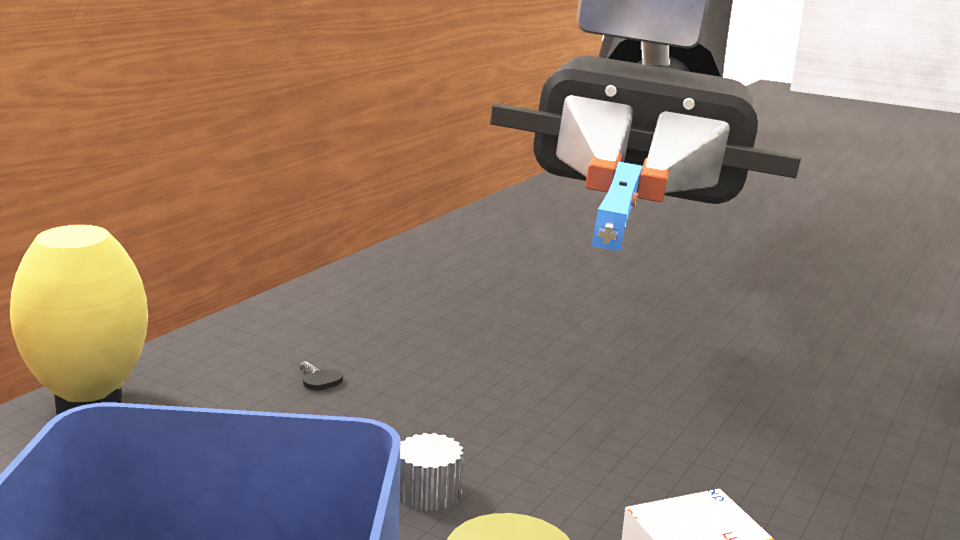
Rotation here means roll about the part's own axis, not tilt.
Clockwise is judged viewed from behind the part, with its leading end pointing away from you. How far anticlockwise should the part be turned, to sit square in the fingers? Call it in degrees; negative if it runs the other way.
0
